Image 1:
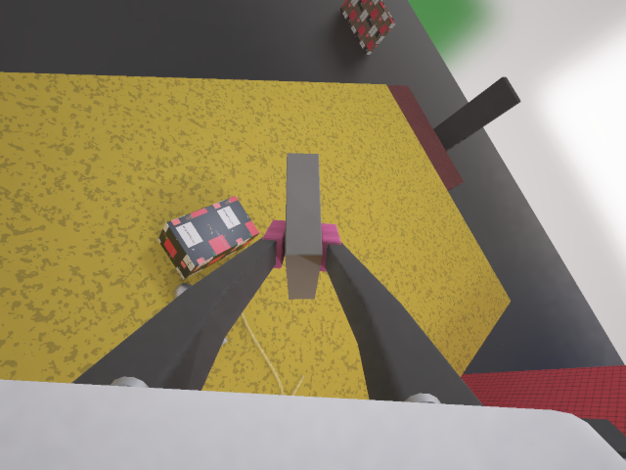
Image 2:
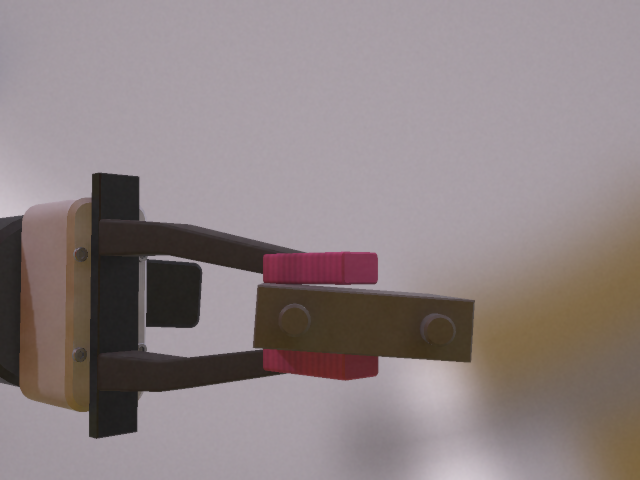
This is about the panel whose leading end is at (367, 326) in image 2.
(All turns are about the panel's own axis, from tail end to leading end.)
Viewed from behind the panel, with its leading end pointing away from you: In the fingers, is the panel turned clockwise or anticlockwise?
Anticlockwise

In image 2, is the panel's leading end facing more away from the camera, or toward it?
Toward
